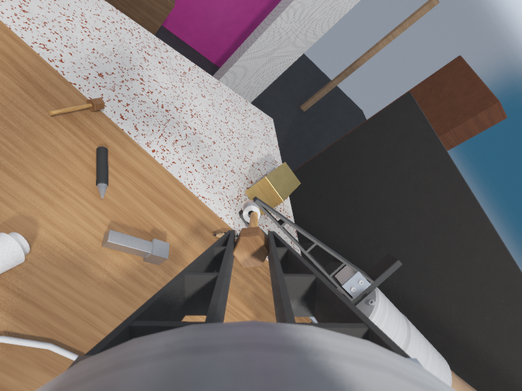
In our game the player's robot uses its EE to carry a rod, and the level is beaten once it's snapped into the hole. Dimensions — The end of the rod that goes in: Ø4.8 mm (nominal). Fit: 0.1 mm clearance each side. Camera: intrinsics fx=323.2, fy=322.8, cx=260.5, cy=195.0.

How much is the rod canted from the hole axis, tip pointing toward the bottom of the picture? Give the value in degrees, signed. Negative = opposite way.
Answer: -4.1
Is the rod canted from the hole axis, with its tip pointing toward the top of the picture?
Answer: yes
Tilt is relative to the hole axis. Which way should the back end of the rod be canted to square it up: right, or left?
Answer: It should be canted right.
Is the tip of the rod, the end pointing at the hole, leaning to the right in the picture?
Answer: Yes
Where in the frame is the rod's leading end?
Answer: (254, 215)
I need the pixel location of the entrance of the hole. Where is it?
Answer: (251, 214)
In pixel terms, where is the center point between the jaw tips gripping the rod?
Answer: (251, 241)
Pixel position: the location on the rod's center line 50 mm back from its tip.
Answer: (251, 240)
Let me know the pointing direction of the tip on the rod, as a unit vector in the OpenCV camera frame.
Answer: [0.00, -0.17, 0.99]
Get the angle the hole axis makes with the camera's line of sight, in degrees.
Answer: 9.0°
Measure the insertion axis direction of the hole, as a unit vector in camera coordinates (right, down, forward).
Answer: [-0.04, -0.10, 0.99]
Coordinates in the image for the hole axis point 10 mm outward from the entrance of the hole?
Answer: (251, 216)
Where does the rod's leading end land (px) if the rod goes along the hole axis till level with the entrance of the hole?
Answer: (253, 212)
